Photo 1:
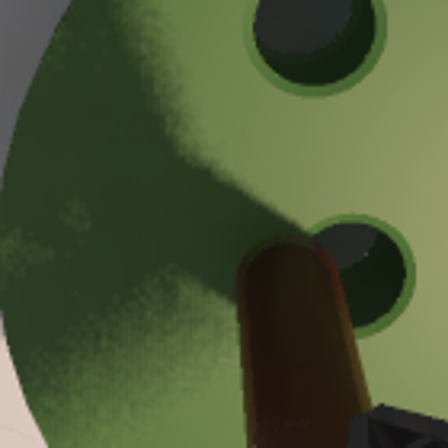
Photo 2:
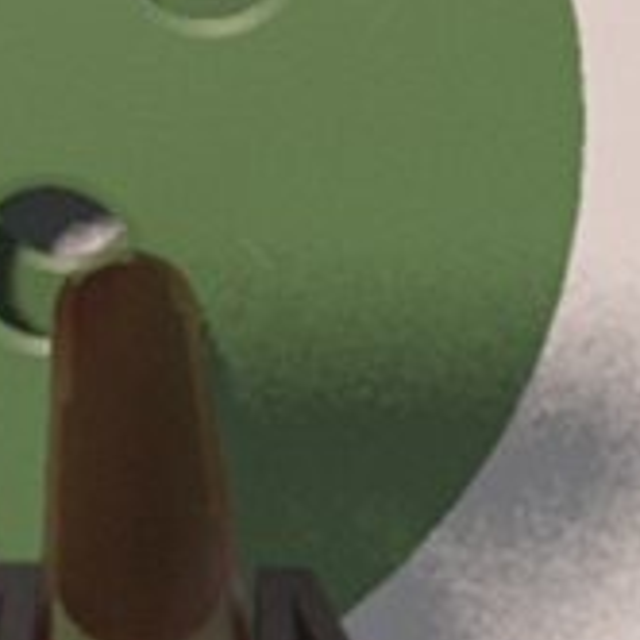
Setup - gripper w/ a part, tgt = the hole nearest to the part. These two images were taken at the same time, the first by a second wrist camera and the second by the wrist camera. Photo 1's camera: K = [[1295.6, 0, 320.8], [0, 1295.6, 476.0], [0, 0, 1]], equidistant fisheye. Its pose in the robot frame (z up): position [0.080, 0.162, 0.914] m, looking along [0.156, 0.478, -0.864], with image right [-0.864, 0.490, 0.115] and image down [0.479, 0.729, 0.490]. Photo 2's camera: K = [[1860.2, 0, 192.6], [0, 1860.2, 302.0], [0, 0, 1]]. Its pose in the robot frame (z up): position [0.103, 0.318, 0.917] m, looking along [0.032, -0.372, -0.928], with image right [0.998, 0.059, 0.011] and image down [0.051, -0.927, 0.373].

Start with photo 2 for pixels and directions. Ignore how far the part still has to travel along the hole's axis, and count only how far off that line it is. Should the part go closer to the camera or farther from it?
Closer

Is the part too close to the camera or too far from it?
Too far

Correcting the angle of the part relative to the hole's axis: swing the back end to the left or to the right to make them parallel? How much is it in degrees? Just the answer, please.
Left, 2°

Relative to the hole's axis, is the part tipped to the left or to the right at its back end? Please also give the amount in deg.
Right, 2°

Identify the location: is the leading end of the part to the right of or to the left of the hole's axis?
Right

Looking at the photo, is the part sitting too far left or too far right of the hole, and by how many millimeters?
Too far right, 9.3 mm
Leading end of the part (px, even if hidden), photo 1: [286, 280]
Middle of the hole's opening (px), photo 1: [349, 278]
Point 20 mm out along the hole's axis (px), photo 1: [367, 324]
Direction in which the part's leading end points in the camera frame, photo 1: [-0.09, -0.52, 0.85]
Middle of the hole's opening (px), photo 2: [50, 266]
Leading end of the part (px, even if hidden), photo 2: [125, 314]
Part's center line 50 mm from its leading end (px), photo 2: [136, 515]
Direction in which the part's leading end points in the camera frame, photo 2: [-0.05, -0.36, 0.93]
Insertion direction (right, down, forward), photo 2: [-0.01, -0.37, 0.93]
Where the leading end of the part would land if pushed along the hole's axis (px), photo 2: [125, 313]
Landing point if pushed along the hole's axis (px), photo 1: [286, 279]

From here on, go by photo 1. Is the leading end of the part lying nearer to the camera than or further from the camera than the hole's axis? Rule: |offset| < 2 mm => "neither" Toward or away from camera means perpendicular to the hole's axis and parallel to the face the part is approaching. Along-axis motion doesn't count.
Nearer

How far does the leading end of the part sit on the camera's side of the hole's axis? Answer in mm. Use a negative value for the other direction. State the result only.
+3.2
